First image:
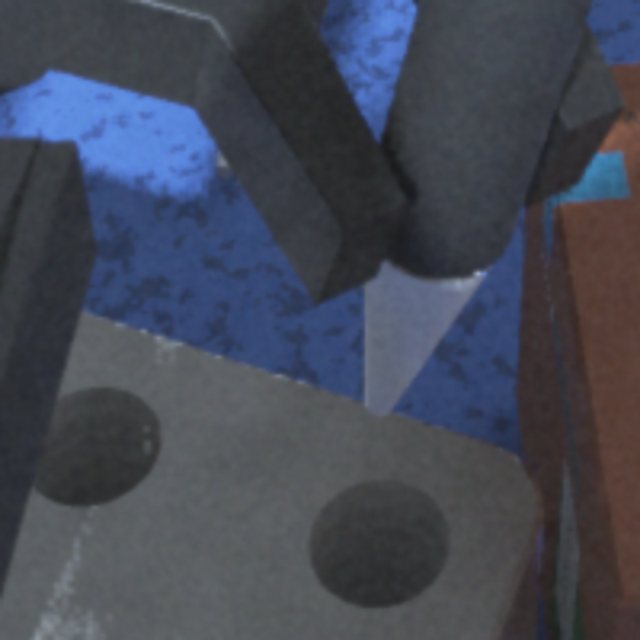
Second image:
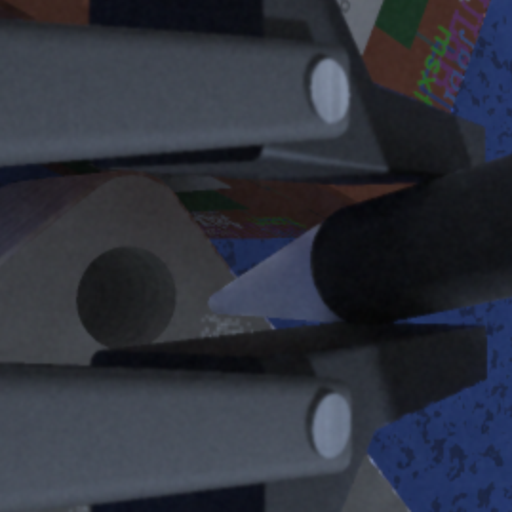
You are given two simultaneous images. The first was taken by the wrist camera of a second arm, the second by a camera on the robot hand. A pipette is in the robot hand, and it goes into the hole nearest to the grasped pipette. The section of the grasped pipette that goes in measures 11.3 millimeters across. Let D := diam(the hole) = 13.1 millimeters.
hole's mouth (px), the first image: (379, 542)
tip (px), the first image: (378, 405)
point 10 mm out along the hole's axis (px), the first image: (378, 481)
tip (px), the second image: (217, 303)
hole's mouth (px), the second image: (127, 298)
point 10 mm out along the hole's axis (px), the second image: (165, 300)
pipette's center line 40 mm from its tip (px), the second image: (469, 237)
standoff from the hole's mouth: 22 mm
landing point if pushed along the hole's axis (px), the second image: (129, 297)
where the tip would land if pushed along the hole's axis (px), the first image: (381, 544)
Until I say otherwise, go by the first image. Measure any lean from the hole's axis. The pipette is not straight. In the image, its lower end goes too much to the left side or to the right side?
left
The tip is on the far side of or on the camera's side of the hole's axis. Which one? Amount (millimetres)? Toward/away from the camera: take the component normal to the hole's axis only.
0 mm
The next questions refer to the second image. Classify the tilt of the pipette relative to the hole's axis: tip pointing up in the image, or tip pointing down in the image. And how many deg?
down, 11 deg
